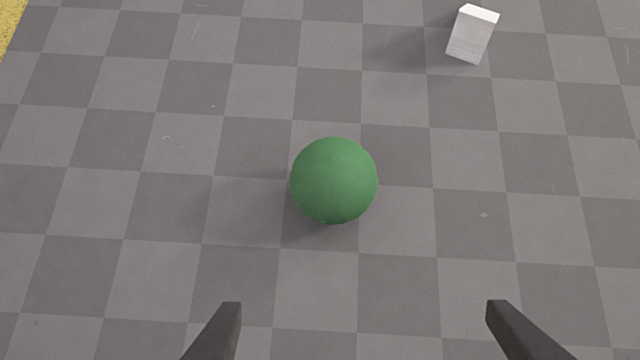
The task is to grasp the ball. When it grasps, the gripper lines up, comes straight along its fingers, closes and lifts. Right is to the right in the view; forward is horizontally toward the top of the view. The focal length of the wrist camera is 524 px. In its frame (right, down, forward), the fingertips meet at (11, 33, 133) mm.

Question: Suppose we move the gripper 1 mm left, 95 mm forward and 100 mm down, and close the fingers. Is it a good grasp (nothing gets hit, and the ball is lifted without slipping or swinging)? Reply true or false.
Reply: true
